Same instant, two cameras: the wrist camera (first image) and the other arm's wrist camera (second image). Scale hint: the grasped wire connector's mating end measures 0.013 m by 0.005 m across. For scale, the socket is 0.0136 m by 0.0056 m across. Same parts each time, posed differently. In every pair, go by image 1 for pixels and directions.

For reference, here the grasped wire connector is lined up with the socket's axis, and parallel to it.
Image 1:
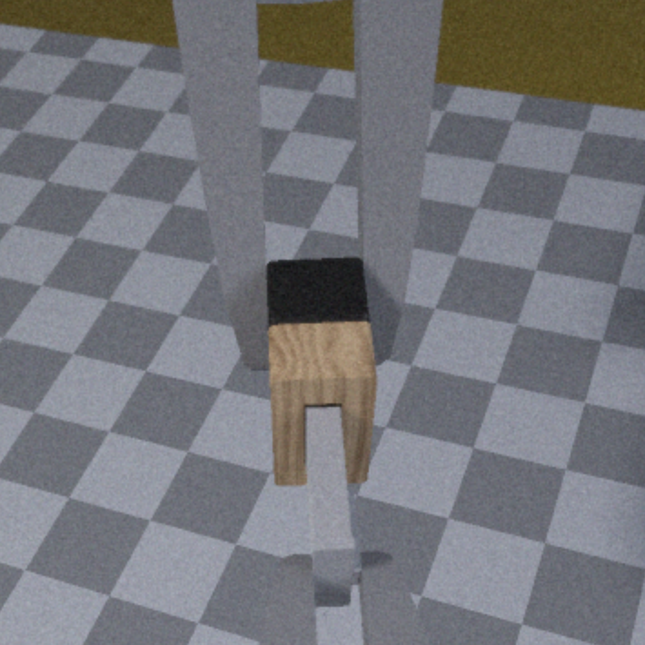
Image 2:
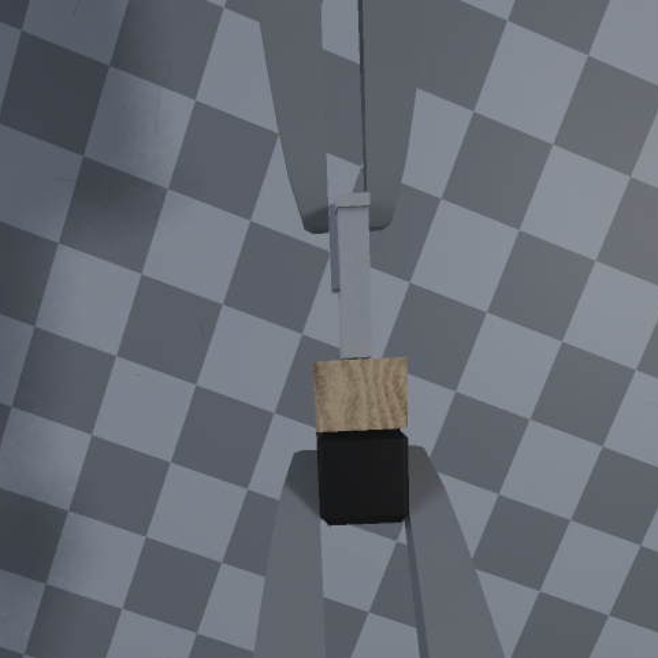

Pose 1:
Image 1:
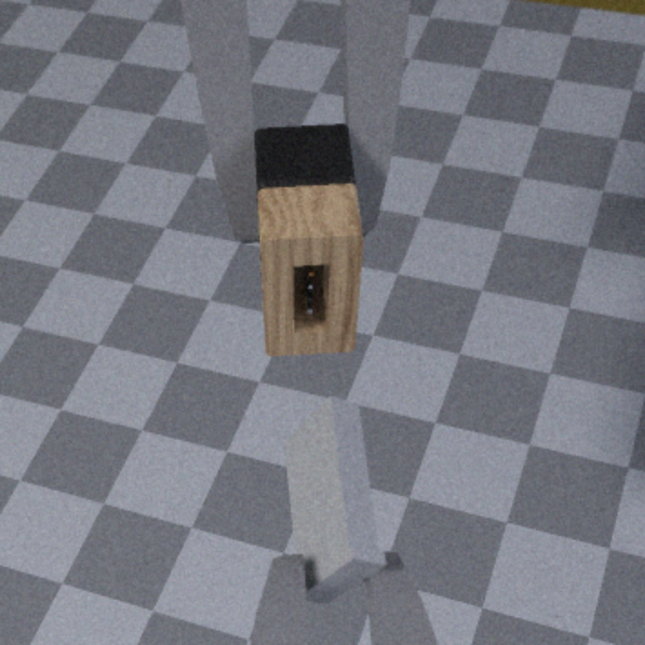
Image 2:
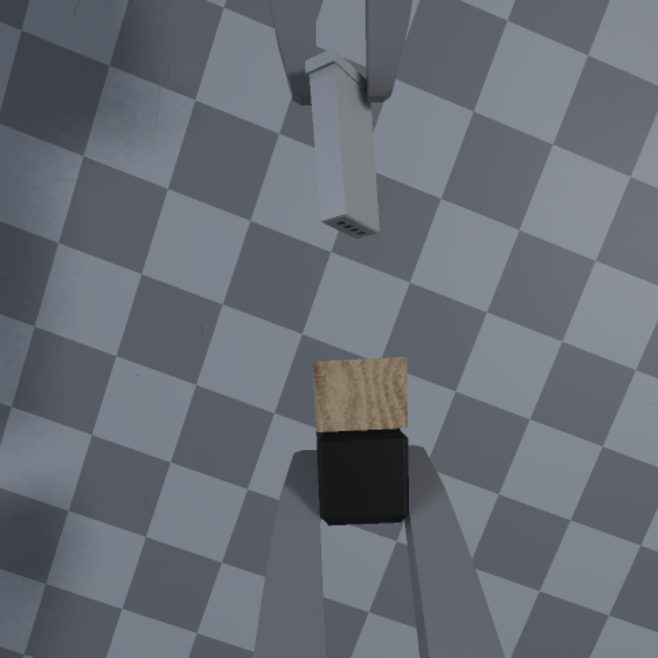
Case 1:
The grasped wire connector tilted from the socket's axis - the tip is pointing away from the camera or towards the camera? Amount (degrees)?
Towards, 6.4 degrees
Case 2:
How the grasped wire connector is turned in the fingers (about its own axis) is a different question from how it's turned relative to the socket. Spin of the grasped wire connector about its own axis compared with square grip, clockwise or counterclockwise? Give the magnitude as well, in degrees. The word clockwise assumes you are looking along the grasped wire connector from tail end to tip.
Clockwise, 31.7 degrees
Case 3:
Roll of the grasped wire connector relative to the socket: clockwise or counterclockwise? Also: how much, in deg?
Clockwise, 31.4 degrees
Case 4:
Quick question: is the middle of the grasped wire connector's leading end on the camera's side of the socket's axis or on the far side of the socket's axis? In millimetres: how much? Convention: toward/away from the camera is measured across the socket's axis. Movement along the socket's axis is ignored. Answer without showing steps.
Far side, 2.2 mm
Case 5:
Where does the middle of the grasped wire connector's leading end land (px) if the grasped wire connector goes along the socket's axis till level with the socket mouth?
x=310, y=311

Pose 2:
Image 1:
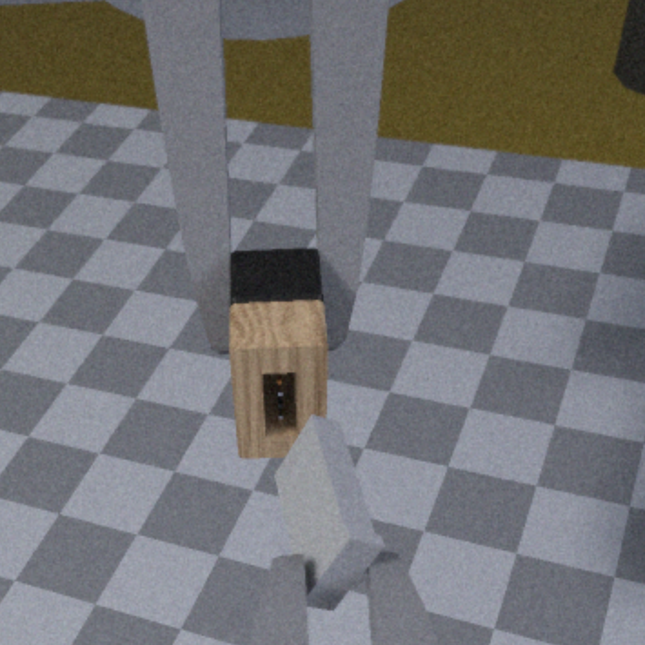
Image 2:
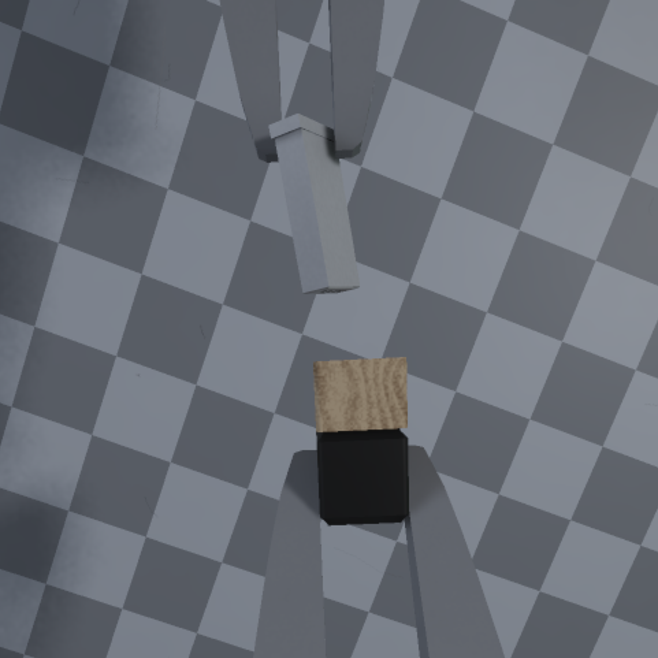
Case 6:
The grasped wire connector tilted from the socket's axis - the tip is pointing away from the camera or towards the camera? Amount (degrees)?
Away, 1.5 degrees
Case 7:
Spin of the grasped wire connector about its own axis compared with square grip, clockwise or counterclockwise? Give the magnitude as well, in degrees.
Clockwise, 27.8 degrees
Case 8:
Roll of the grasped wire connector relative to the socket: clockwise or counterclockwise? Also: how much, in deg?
Clockwise, 28.0 degrees
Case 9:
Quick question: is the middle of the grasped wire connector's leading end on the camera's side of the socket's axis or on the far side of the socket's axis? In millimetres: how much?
Camera's side, 1.7 mm
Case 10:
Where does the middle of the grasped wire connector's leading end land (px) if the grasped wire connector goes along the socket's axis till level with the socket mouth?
x=302, y=396
